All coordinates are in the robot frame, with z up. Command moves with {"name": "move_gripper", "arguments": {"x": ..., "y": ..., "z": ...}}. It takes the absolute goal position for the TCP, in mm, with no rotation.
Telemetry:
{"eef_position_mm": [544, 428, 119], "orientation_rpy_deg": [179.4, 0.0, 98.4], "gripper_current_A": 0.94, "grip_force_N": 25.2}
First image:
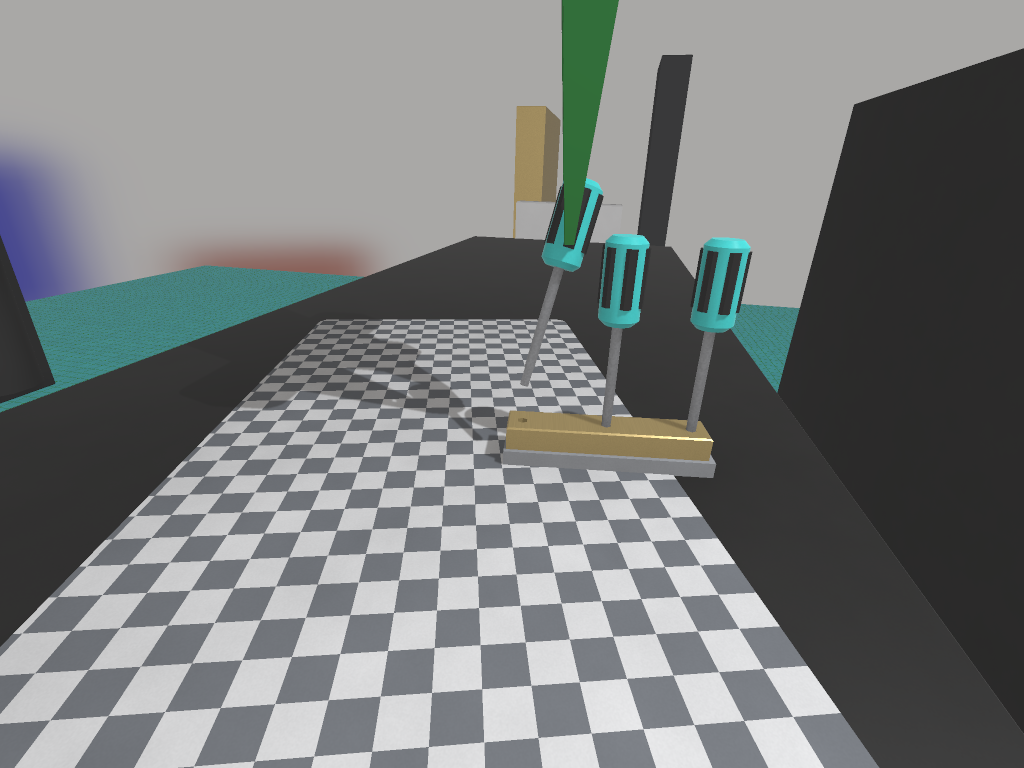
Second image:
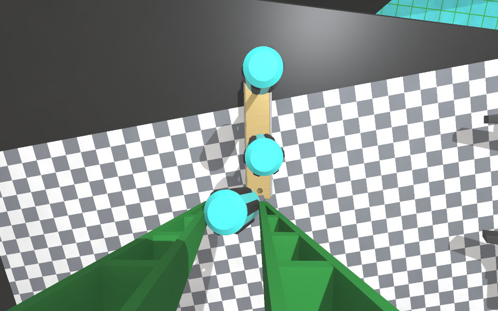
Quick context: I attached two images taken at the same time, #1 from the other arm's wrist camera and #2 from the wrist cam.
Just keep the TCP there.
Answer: {"name": "move_gripper", "arguments": {"x": 544, "y": 428, "z": 119}}
